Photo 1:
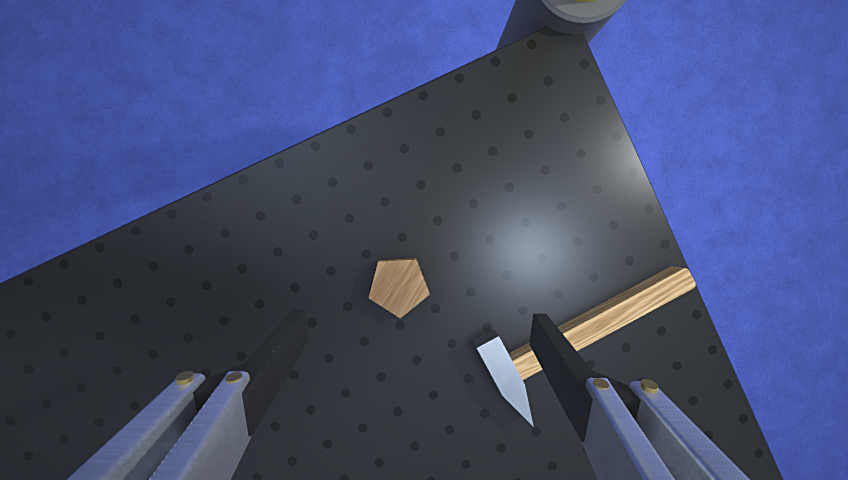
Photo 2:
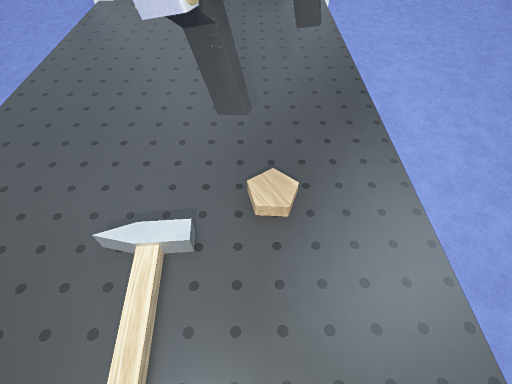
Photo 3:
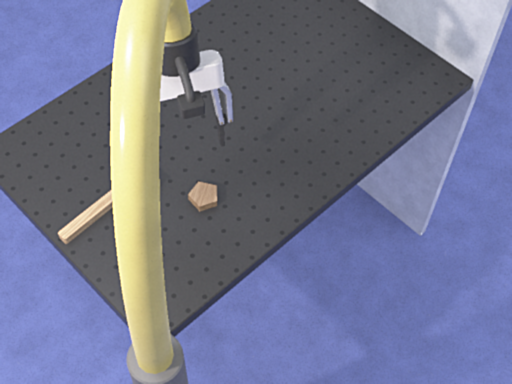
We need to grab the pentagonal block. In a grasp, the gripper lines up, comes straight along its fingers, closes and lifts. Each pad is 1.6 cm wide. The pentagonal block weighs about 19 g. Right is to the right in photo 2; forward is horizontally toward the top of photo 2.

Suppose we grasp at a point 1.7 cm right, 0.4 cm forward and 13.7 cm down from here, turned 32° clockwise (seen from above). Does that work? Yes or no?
No
